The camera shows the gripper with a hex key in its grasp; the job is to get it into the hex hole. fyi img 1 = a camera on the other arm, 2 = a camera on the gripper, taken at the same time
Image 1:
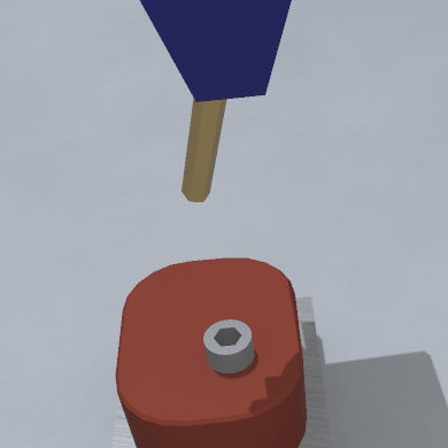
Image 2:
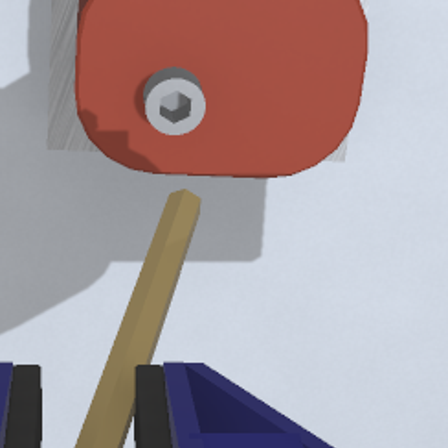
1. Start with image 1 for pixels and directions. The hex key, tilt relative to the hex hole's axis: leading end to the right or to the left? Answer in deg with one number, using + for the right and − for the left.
-12
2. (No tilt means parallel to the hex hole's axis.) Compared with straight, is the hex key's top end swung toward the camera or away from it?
The top end is swung toward the camera.
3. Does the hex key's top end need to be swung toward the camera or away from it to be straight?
The top end needs to be swung away from the camera.
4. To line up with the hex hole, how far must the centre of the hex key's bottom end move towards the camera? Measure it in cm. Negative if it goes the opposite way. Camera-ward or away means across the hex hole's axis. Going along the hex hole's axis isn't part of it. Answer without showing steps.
-0.13
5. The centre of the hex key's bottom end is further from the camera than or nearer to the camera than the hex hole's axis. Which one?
nearer
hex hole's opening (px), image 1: [227, 336]
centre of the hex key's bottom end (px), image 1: [195, 193]
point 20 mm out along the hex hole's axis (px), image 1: [211, 240]
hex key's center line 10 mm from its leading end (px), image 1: [203, 142]
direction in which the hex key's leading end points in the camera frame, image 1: [-0.24, 0.48, 0.85]
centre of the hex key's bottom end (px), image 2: [185, 201]
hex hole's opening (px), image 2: [175, 107]
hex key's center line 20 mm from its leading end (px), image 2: [135, 343]
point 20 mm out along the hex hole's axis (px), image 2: [189, 171]
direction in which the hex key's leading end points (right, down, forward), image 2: [0.29, -0.55, 0.78]
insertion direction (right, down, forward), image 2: [0.00, -0.37, 0.93]
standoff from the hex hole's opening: 2.93 cm
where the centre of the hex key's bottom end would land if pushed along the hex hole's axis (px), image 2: [165, 100]
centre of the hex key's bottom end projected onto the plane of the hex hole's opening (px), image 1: [222, 343]
